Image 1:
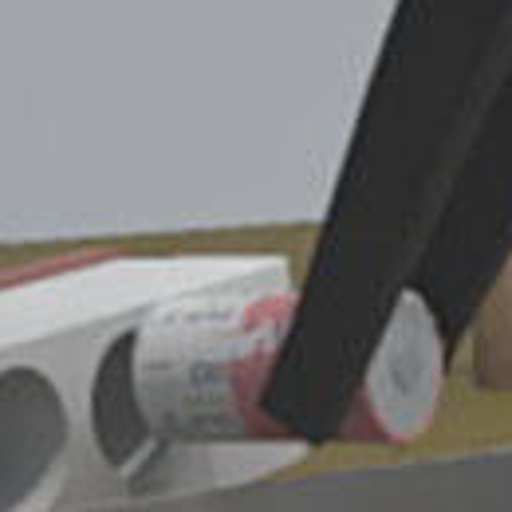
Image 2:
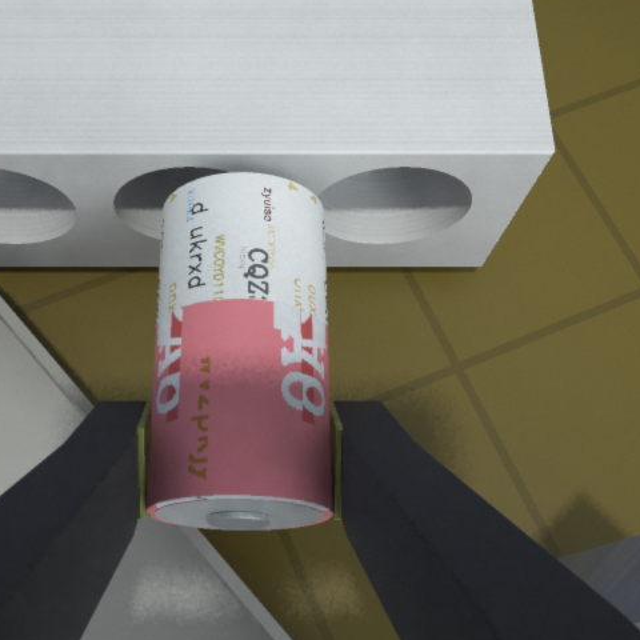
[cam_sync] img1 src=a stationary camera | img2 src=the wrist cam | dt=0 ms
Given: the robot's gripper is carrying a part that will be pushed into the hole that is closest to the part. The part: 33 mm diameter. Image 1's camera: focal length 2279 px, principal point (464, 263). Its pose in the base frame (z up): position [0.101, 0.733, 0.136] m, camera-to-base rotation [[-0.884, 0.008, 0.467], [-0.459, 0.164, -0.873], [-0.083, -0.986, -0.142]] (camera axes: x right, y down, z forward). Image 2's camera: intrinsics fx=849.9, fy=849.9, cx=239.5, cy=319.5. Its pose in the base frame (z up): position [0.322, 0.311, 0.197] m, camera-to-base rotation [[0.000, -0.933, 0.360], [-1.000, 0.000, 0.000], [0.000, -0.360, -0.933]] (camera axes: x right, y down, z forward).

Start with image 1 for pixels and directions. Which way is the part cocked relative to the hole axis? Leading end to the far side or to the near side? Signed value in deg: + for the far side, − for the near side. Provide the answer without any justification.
+1

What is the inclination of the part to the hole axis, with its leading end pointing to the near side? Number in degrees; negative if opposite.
-1

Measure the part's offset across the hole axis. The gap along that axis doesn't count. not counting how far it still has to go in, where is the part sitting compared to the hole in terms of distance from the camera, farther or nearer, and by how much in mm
farther, 9.1 mm

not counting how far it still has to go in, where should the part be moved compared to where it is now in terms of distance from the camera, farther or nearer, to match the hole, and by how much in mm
nearer, 9.1 mm

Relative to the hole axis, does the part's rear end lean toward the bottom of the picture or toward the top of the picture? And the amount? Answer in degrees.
2° up

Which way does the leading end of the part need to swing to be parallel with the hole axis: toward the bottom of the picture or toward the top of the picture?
up

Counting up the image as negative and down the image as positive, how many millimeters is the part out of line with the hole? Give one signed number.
-7.5 mm

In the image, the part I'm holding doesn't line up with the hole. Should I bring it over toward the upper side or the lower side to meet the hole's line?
lower
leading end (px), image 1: (176, 370)
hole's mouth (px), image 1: (135, 402)
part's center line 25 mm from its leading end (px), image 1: (266, 368)
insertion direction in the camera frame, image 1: [-0.88, 0.01, 0.47]
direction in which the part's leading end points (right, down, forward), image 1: [-0.87, 0.04, 0.48]
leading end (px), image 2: (243, 215)
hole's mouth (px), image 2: (193, 208)
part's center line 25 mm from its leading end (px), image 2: (241, 328)
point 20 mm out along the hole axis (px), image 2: (191, 295)
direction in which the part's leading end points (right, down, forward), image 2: [0.01, -0.92, 0.39]
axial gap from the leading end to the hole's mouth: 4.4 mm
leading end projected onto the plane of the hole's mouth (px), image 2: (243, 196)
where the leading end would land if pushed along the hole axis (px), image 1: (160, 370)

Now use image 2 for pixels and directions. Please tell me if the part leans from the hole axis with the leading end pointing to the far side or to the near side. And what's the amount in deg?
2° to the far side
